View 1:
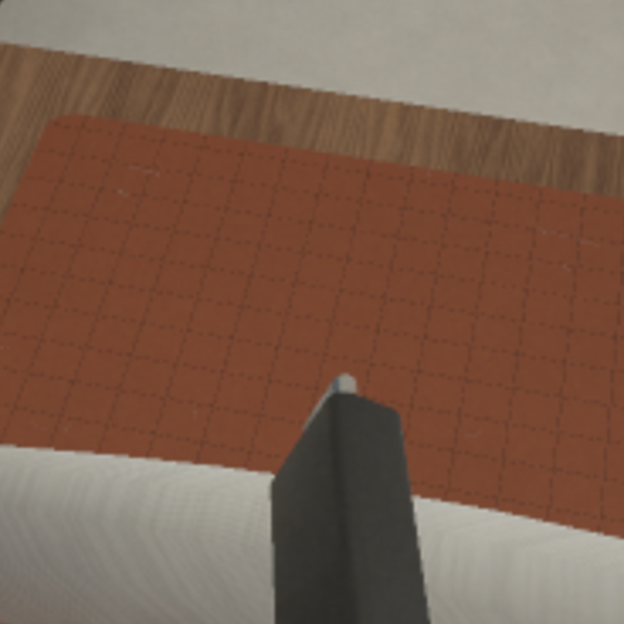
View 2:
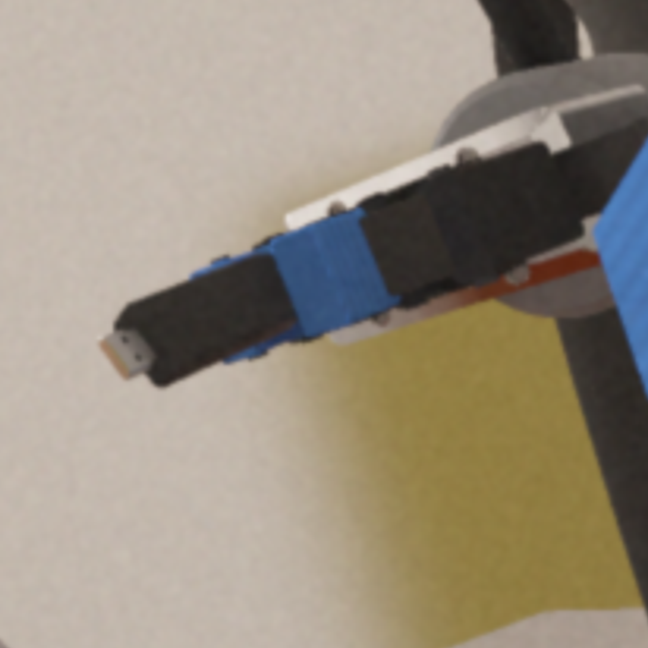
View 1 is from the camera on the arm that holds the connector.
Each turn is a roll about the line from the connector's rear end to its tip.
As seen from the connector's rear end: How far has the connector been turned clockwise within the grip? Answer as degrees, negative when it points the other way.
23
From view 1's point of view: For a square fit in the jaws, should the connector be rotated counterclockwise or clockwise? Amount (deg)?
23° counterclockwise
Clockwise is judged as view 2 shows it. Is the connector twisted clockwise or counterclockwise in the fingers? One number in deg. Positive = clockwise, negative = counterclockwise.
-23
